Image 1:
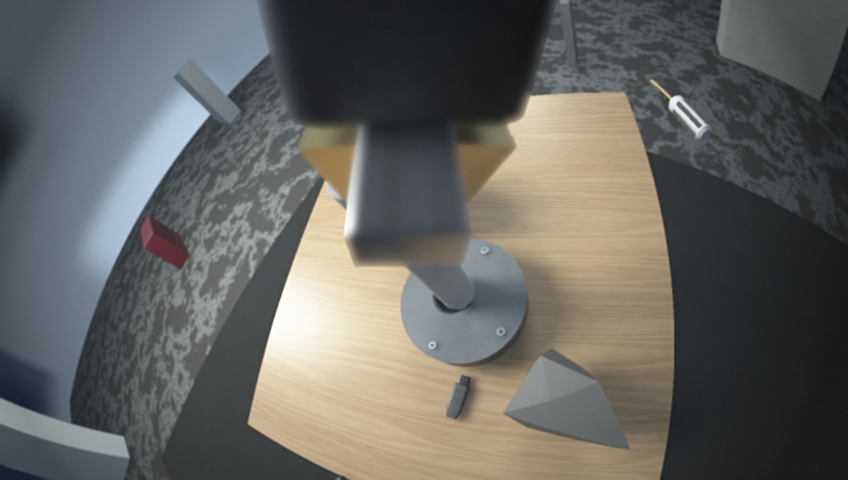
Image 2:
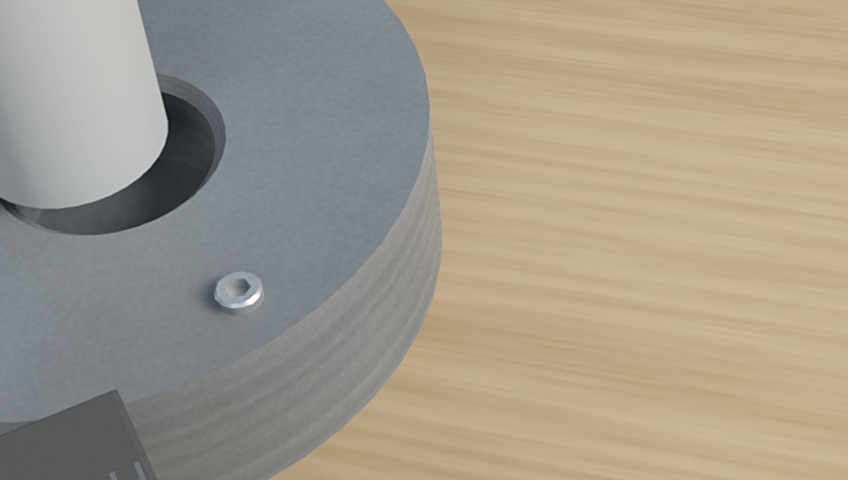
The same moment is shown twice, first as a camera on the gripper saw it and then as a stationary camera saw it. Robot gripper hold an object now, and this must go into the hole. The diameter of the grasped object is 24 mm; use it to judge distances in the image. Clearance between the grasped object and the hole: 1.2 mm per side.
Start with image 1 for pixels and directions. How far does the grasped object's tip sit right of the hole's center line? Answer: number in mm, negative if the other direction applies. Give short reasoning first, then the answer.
Tip at x=457, y=292, hole at x=452, y=294
Gap along the axis ≈ 2.0 mm
Pushed straight in, it lands at x=458, y=293
Its miss has a component of 5.8 px right
Scale that way ≈ 1.4 px/mm
Offset = 5.8 / 1.4 = 4.1 mm
Answer: 4.1
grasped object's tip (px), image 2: x=71, y=139
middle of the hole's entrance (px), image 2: x=107, y=149
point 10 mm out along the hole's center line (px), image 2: x=89, y=88
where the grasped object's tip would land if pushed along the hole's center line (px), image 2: x=74, y=151
